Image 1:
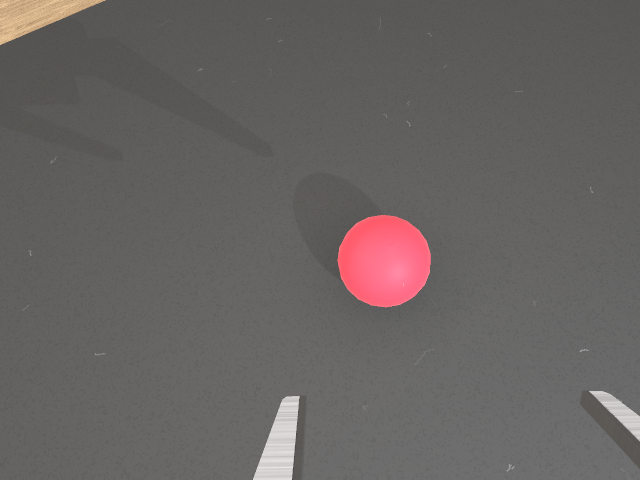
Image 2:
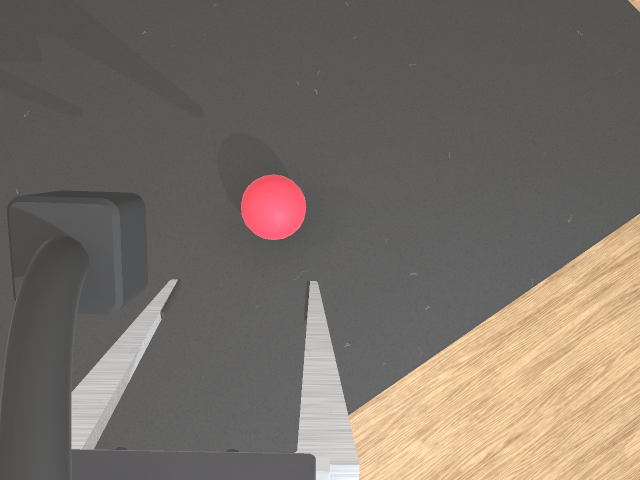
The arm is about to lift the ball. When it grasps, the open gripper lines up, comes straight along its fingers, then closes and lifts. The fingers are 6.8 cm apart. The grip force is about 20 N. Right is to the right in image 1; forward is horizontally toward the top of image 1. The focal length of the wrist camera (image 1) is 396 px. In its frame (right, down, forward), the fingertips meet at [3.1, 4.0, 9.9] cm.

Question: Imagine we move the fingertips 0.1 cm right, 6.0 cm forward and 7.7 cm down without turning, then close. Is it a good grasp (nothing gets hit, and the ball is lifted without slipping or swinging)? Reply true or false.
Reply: false

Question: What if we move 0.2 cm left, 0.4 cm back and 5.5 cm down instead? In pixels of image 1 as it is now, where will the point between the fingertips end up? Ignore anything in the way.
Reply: [401, 417]

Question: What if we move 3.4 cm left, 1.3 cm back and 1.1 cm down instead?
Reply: [309, 455]

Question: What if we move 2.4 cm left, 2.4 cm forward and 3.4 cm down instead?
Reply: [342, 331]

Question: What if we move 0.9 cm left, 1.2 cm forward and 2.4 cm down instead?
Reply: [389, 360]

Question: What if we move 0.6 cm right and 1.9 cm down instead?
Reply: [446, 401]

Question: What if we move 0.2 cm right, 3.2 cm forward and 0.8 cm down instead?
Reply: [428, 284]

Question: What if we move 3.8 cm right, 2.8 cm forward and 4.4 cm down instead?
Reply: [505, 324]
